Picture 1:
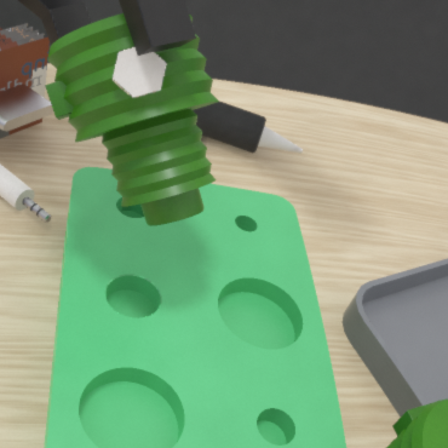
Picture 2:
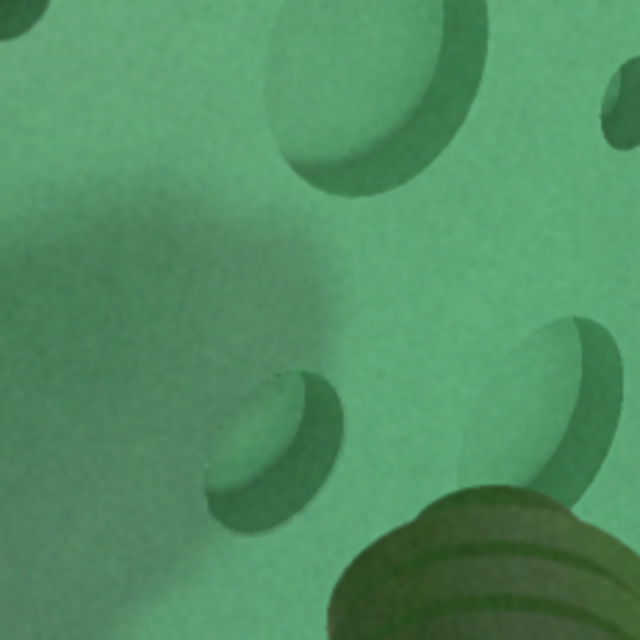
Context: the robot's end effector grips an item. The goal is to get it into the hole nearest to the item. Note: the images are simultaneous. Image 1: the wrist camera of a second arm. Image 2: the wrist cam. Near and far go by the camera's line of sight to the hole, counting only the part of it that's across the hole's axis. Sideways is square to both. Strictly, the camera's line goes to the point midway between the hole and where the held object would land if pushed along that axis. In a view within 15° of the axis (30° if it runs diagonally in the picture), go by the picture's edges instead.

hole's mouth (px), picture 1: (133, 295)
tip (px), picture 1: (175, 217)
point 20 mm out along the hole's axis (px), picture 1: (146, 247)
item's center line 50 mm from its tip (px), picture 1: (118, 34)
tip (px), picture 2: (496, 554)
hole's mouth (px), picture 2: (278, 453)
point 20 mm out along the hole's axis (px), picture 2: (413, 558)
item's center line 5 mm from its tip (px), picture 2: (497, 608)
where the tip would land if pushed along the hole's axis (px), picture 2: (277, 395)
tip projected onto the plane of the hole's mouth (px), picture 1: (153, 292)
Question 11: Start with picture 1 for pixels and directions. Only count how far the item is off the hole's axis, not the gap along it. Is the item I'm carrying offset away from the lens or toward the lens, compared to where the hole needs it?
It's offset away from the lens.
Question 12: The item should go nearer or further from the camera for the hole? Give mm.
Nearer, 3 mm.
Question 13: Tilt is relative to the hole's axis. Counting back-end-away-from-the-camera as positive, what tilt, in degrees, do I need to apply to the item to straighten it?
-32.2 degrees
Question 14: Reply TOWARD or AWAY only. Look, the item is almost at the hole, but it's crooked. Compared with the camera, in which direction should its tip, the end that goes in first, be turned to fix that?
AWAY
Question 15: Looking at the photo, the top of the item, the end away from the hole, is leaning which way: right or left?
left
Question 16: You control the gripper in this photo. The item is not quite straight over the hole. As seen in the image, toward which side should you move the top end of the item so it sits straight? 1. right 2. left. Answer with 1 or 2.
1
